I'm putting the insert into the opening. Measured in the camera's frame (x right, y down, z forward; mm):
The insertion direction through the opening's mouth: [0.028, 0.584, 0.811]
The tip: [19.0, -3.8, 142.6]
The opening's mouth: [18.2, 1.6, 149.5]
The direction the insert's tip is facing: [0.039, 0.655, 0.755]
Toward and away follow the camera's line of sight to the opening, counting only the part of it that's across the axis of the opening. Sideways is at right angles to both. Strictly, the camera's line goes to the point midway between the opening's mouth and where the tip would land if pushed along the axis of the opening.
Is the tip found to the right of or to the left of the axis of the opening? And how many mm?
Right, 1.0 mm
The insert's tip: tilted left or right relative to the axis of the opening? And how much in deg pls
Right, 2°
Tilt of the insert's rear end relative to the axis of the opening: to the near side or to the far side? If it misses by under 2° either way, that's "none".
Far side
